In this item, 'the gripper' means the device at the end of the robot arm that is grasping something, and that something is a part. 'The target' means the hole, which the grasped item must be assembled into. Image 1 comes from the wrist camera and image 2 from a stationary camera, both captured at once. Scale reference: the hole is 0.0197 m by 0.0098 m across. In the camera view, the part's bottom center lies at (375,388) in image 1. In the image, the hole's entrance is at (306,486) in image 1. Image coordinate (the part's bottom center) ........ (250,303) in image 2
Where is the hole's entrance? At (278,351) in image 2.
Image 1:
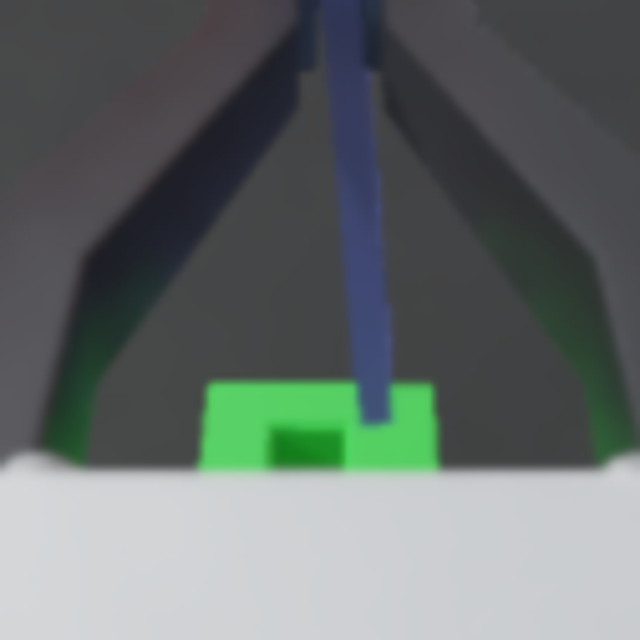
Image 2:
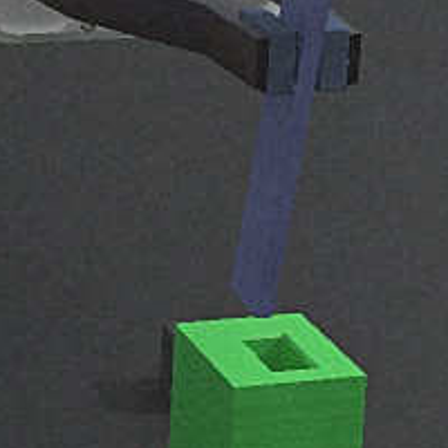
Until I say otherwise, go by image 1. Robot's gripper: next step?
Swing the part's top 4 degrees right and 7 degrees to the near side, pivoting on its bottom. Move the part 8.8 mm left and 3.8 mm to the near side. Then slide it straight in.
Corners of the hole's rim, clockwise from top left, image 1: (272,424), (344,424), (344,554), (264,554)
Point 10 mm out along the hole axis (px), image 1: (305,432)
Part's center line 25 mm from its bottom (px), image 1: (361,223)
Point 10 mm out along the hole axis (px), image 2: (280,309)
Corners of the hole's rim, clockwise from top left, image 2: (241,337), (281,333), (315,366), (274,370)
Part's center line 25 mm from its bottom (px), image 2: (269,199)
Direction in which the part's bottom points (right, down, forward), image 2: [-0.14, 0.95, 0.27]
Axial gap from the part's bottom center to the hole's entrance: 13.5 mm
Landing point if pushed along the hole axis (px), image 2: (247,361)
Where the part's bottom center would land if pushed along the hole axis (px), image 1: (374,461)
